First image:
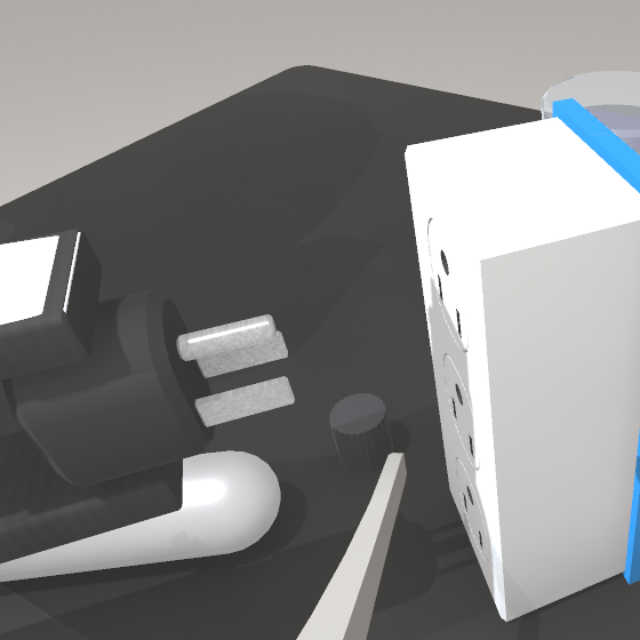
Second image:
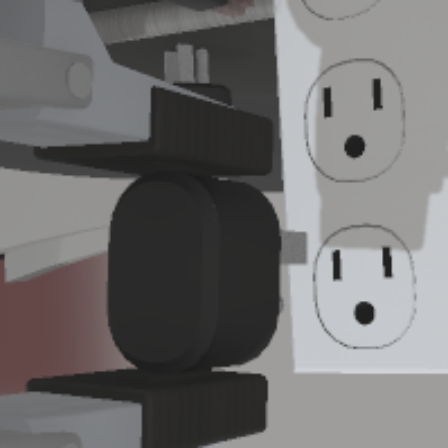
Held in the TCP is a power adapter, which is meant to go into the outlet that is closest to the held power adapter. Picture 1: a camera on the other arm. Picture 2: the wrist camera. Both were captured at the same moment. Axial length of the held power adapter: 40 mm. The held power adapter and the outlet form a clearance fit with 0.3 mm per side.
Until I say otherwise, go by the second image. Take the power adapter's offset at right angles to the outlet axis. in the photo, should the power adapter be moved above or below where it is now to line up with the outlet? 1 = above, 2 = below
2
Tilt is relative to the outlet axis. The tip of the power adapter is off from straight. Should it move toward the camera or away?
toward
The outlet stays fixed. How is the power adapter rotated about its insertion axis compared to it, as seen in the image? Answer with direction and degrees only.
clockwise 4 degrees
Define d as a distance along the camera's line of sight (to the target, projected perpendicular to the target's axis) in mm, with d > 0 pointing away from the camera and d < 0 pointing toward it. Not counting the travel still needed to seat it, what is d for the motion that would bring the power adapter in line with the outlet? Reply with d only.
-1.3
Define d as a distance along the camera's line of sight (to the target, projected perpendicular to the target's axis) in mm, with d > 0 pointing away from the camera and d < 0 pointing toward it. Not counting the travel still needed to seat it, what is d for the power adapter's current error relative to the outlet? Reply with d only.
1.3
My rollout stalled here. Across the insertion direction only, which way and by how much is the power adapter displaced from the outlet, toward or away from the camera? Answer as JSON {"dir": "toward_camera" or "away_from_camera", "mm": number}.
{"dir": "away_from_camera", "mm": 1.3}
